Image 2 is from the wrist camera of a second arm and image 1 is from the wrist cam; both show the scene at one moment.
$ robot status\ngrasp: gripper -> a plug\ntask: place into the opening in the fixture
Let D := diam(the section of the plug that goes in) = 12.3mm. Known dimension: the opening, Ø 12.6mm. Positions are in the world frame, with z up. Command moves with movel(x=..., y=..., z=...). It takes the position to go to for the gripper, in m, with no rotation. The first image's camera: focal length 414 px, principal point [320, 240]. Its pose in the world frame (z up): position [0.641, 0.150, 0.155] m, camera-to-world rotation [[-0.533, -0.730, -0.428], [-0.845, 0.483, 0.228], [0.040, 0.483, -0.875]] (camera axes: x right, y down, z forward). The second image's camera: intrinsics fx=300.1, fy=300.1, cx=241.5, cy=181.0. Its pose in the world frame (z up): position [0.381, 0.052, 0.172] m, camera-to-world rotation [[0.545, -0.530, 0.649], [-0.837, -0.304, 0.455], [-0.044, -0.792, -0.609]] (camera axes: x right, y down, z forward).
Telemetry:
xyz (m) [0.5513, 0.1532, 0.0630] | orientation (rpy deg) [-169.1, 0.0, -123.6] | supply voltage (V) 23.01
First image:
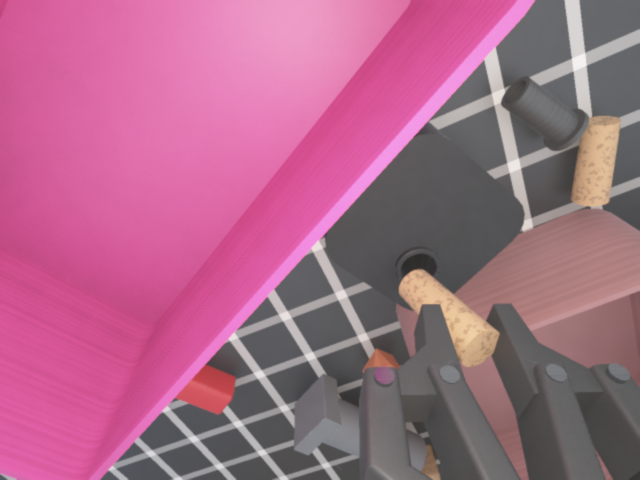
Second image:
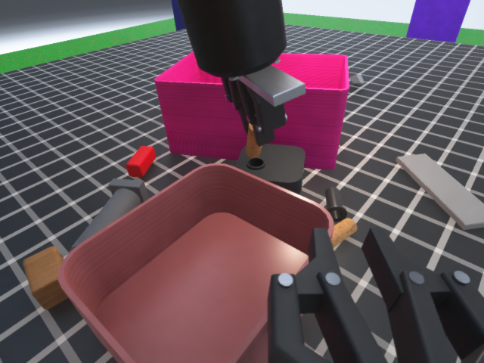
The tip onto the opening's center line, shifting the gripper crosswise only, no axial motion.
movel(x=0.5501, y=0.1499, z=0.0630)
